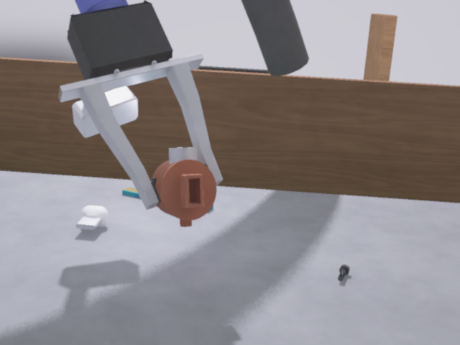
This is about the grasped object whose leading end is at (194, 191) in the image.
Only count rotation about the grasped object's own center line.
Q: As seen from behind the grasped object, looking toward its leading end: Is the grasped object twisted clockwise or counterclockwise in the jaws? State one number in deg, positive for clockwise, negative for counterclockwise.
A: -14

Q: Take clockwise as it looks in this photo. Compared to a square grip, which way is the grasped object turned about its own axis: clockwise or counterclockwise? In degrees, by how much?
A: 14° clockwise

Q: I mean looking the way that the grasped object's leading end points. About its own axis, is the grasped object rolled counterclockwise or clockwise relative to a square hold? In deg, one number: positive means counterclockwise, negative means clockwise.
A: 14

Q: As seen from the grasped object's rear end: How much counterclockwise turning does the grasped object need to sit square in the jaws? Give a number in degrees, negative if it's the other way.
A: -14
